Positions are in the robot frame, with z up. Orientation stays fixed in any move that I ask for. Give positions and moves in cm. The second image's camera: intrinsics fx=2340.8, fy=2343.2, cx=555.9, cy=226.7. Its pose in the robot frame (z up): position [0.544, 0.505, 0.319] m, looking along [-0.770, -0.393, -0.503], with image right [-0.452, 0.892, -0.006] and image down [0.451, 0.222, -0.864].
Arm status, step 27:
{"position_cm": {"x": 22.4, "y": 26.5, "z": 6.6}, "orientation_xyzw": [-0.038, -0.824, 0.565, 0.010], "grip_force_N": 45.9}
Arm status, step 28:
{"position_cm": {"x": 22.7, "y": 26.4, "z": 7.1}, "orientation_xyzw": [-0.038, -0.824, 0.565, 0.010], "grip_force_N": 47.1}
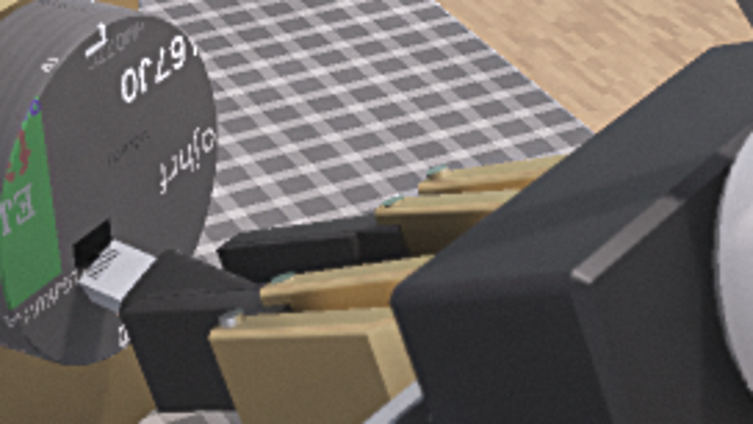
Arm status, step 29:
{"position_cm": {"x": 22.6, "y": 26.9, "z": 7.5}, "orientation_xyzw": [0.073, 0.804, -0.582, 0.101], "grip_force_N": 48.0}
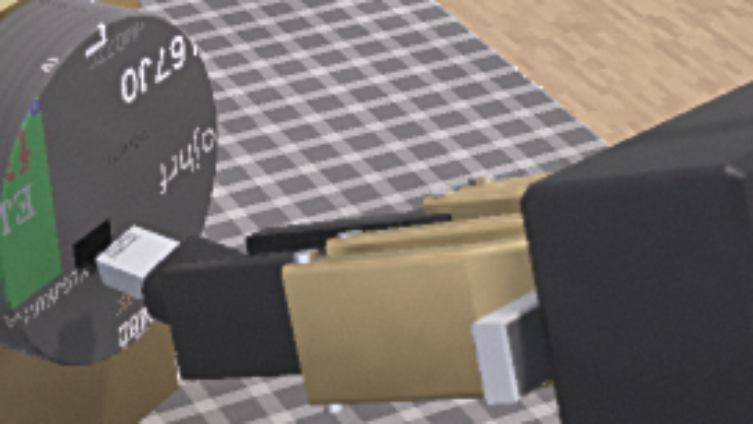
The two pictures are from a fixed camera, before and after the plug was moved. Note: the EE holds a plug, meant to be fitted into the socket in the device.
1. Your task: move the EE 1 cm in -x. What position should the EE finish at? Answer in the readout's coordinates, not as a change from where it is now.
{"x": 21.6, "y": 26.9, "z": 7.5}

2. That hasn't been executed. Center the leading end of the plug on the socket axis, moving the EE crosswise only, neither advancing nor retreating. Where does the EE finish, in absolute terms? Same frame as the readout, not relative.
{"x": 22.6, "y": 26.9, "z": 7.5}

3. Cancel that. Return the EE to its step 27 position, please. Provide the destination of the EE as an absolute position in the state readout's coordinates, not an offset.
{"x": 22.4, "y": 26.5, "z": 6.6}

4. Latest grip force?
48.0 N
